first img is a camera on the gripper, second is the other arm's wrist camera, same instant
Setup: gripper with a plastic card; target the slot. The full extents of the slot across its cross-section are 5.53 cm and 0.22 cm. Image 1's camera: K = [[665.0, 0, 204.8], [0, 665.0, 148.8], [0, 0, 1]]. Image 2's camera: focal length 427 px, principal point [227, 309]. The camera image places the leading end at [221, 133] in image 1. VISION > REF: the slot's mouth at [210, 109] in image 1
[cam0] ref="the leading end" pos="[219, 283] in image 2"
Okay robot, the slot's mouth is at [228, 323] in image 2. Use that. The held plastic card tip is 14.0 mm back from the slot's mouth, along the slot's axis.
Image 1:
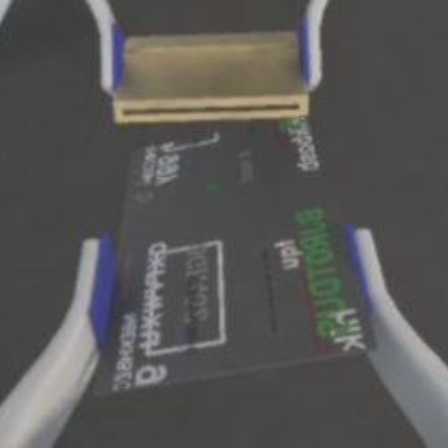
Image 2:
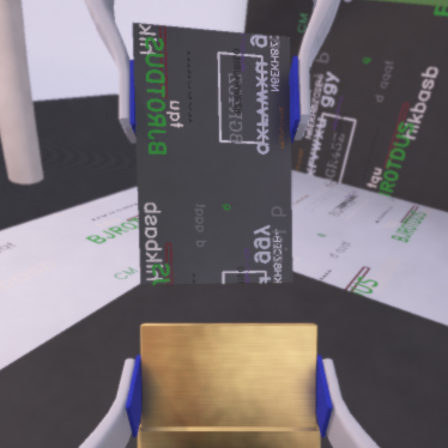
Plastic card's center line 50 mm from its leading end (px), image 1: [226, 245]
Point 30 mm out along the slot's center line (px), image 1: [209, 163]
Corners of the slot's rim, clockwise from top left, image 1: [122, 109], [298, 103], [298, 110], [123, 115]
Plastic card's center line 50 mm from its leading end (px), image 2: [215, 138]
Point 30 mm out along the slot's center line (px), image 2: [228, 238]
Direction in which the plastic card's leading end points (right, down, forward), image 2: [0.02, 1.00, 0.05]
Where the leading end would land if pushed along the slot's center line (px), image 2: [219, 323]
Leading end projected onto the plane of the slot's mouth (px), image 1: [221, 109]
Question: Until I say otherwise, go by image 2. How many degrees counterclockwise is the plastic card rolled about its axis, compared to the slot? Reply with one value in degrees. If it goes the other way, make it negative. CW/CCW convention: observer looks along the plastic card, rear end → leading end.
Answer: 11
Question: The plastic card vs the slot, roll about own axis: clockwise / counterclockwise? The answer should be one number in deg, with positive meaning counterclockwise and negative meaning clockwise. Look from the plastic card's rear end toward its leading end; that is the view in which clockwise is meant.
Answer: 11
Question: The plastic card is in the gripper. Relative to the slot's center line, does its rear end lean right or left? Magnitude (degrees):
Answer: Left, 1 degree
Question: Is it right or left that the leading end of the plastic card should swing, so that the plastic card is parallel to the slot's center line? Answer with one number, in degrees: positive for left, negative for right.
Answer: 1
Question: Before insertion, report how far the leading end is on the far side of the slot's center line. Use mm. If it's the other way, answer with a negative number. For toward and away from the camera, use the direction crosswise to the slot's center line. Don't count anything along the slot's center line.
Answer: 0
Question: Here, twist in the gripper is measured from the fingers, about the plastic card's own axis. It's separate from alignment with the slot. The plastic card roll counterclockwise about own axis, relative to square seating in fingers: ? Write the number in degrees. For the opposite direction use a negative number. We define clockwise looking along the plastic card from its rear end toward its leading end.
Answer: 11
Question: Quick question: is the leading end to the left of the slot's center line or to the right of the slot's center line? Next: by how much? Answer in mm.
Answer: Left, 3 mm
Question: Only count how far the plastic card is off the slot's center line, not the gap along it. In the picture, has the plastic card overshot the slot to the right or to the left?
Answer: It has overshot to the left.
